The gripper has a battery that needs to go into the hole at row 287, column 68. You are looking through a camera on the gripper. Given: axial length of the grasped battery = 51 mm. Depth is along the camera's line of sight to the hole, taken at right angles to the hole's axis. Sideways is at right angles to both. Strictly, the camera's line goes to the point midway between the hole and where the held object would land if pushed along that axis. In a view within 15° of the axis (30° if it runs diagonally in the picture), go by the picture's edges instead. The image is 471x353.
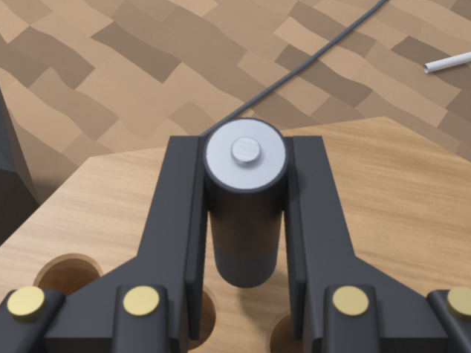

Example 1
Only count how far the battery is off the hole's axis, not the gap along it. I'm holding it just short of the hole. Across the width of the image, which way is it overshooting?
To the right.

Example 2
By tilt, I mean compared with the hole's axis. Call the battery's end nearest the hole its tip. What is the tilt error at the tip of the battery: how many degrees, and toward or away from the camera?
2° away from the camera

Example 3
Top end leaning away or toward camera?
toward

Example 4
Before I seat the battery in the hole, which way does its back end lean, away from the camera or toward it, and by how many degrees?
Toward the camera, by 2 degrees.
